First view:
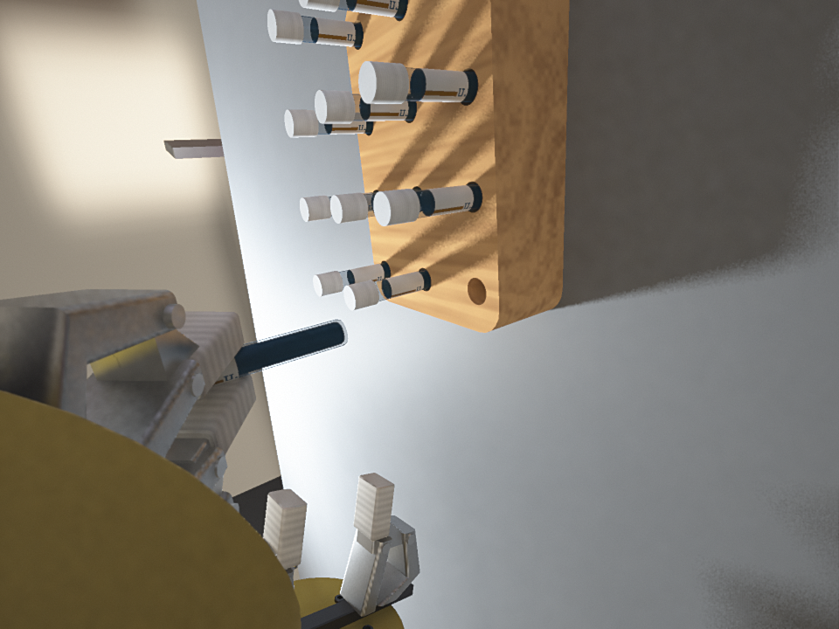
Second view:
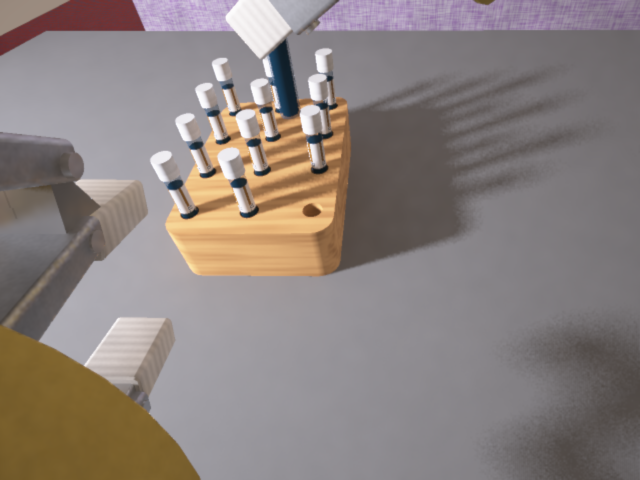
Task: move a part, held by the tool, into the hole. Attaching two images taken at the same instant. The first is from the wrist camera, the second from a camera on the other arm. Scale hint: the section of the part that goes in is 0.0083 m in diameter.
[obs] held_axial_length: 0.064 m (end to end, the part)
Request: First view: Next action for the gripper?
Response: Shift the part 0.7 mm towards the camera. Then push it straight in.
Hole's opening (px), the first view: (476, 291)
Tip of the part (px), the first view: (342, 331)
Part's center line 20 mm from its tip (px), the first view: (276, 350)
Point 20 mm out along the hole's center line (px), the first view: (432, 304)
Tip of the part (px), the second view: (291, 114)
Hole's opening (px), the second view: (312, 209)
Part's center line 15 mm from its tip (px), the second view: (283, 78)
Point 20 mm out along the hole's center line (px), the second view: (305, 178)
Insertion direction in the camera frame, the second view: [0.13, 0.67, 0.73]
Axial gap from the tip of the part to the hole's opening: 53.8 mm
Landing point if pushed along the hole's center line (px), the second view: (311, 210)
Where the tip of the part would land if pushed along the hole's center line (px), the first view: (475, 293)
